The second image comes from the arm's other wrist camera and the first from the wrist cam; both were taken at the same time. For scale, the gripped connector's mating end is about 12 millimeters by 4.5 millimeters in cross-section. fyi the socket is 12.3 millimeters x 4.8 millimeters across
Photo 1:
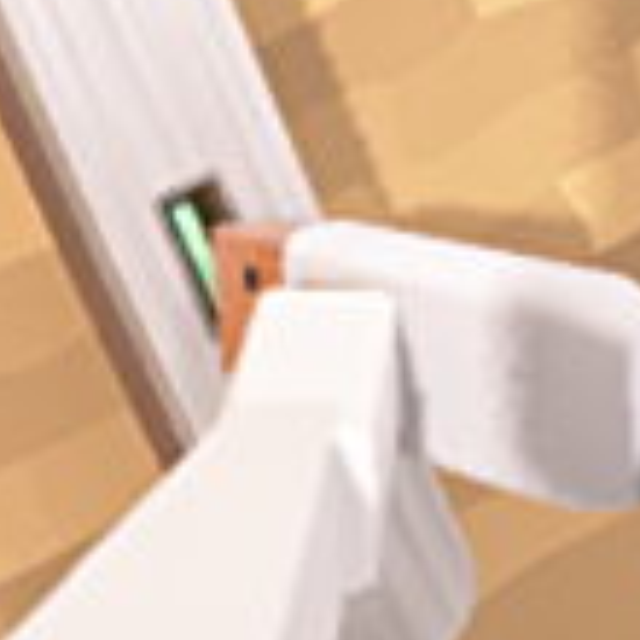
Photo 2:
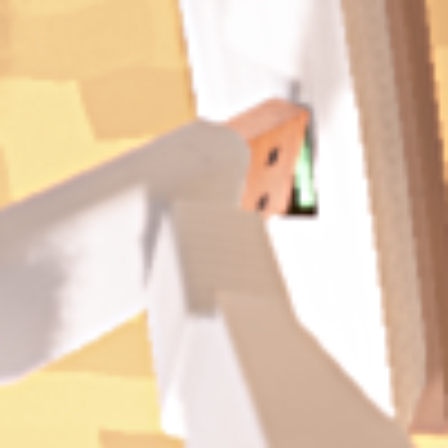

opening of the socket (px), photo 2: [291, 165]
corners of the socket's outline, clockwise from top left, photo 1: [160, 203], [213, 177], [273, 311], [220, 337]

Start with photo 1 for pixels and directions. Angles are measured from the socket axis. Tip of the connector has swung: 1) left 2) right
1

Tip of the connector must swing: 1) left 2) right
2
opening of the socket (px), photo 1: [217, 258]

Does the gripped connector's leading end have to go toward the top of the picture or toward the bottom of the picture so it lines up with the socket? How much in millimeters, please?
2 mm up

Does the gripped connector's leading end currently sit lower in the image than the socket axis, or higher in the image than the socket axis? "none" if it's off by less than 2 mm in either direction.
lower
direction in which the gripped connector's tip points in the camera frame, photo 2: [0.66, -0.19, 0.73]
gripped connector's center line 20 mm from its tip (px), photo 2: [162, 216]
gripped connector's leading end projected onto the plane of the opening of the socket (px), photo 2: [289, 141]
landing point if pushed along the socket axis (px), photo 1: [228, 287]
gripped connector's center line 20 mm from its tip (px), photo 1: [388, 338]
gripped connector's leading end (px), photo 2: [280, 154]
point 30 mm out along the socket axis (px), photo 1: [322, 349]
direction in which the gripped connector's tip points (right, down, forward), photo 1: [-0.64, -0.03, 0.77]
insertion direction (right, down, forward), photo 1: [-0.37, -0.08, 0.92]

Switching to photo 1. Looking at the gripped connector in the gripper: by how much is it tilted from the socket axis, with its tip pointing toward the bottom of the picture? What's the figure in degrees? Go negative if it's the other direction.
2.1
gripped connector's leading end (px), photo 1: [239, 297]
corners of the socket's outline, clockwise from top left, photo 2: [261, 111], [305, 109], [320, 218], [277, 219]
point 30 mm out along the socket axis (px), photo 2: [204, 295]

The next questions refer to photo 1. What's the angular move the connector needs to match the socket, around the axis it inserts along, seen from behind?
20.8 degrees counterclockwise

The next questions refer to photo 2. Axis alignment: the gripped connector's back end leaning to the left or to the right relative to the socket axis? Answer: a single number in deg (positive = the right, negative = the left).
-18.1

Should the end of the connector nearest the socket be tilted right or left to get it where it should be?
left

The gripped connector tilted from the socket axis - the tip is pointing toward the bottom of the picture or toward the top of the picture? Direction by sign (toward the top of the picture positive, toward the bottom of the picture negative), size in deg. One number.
-1.3
